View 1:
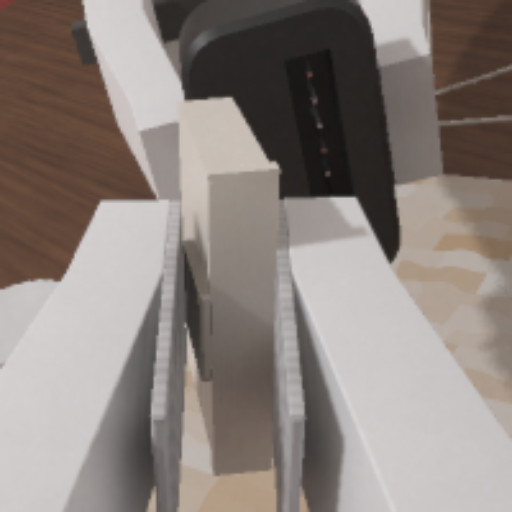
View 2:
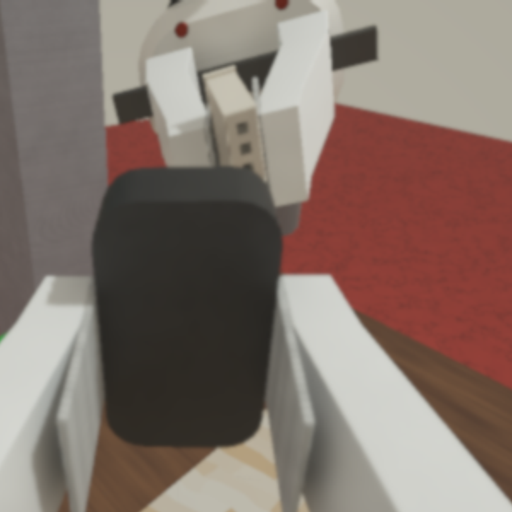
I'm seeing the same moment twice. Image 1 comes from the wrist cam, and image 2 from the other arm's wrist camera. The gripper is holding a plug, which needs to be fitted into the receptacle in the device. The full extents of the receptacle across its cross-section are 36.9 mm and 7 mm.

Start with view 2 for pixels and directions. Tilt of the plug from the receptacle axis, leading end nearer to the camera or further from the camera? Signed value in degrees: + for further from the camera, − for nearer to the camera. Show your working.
Leading end at [252, 196]
20 mm back along its center line: [236, 162]
If it were straight, that would be at [246, 164]
The difference has a component of 3.8 px nearer to the camera
At about 4.2 px/mm, that's 3.8 / 4.2 = 0.9 mm
Its rear end leans asin(0.9 / 20) = 3° that way, so its leading end points further from the camera
Answer: 3

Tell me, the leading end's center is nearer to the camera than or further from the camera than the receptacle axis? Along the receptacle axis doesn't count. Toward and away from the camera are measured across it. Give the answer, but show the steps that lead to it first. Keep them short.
View 2: leading end at [252, 196], receptacle at [161, 300]
View 1: leading end at [207, 235], receptacle at [327, 165]
Let g be the gap along the axis, d the offset away from view 2's camera, and s the offset to the right in view 2
s ≈ 19.6 mm
In view 2 it looks 23.5 mm out along the axis: 0.5 g - 0.86 d + 0.14 s = 23.5
In view 1 it looks 3.0 mm out along the axis: 0.43 g + 0.88 d - 0.19 s = 3.0
Solving: g = 29.7 mm, d = -6.9 mm
Answer: nearer

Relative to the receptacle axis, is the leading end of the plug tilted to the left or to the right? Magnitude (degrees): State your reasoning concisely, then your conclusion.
Leading end at [252, 196]
20 mm back along its center line: [236, 162]
If it were straight, that would be at [246, 164]
The difference has a component of 9.8 px to the left
At about 4.22 px/mm, that's 9.8 / 4.22 = 2.3 mm
Its rear end leans asin(2.3 / 20) = 7° that way, so its leading end points to the right
Answer: right, 7 degrees

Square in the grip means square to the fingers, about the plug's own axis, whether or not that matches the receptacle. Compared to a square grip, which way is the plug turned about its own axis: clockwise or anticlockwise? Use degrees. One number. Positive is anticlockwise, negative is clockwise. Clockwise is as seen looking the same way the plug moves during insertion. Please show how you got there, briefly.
Across its leading end, its midline runs from [237, 200] to [268, 192]
Square in the fingers, that would run from [237, 200] to [268, 191]
So it's rolled about 0°
Answer: 0

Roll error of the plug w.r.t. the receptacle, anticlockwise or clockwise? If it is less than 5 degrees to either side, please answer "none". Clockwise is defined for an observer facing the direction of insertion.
clockwise
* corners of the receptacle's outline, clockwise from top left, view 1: [284, 60], [330, 48], [365, 258], [324, 267]
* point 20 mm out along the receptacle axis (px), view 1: [346, 223]
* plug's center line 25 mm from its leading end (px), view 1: [240, 327]
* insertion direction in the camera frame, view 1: [0.01, -0.60, 0.80]
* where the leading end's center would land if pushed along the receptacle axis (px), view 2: [264, 258]
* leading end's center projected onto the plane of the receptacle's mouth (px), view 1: [200, 146]

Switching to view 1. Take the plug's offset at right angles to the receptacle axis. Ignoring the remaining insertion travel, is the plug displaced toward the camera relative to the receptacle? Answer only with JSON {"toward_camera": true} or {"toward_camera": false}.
{"toward_camera": true}
